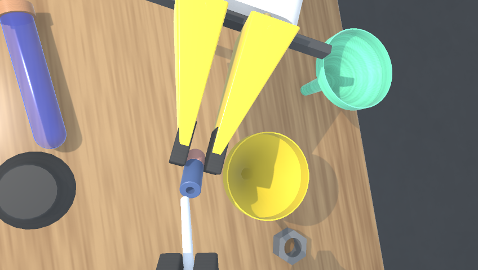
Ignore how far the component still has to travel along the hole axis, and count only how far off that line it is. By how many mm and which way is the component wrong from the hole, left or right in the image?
2 mm left
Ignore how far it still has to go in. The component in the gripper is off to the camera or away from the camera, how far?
Away from the camera, 2 mm.
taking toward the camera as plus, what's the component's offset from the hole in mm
-2 mm
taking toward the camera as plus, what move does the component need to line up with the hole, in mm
+2 mm
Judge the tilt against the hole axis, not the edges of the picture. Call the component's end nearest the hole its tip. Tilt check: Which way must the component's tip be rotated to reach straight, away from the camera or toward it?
The tip must be rotated 3° toward the camera.
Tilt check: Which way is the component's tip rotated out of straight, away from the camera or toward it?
The tip is rotated 3° away from the camera.
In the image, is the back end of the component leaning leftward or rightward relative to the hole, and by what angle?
Rightward, 9°
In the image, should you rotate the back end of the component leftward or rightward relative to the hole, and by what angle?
Leftward, 9°
